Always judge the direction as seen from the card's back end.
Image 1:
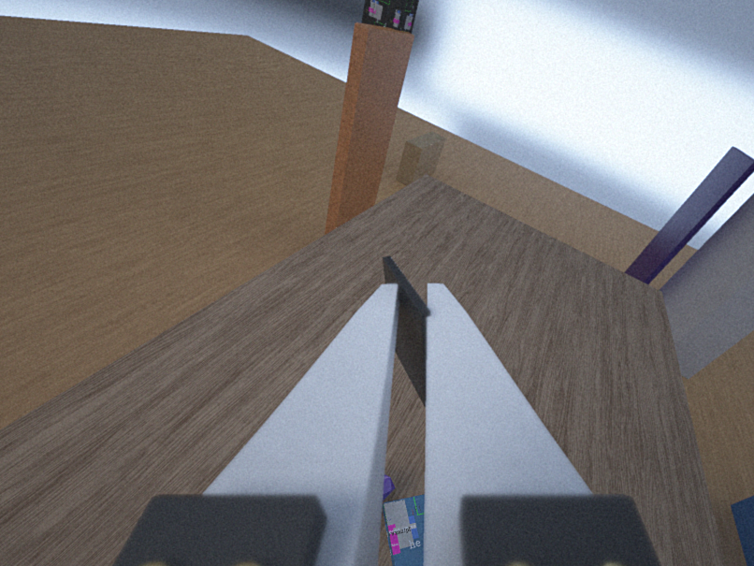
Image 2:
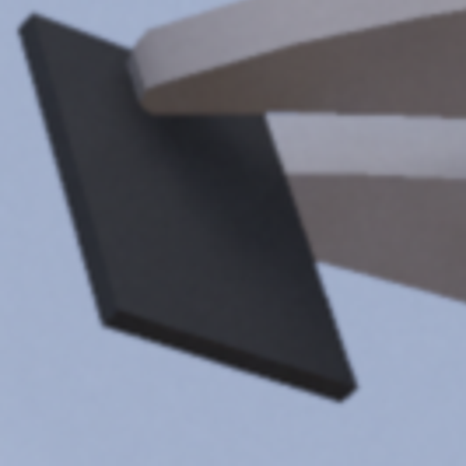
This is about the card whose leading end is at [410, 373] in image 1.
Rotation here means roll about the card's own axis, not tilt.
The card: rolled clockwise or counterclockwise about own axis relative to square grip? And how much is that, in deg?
counterclockwise, 25 deg

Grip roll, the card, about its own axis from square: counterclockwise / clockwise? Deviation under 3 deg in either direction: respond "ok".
counterclockwise
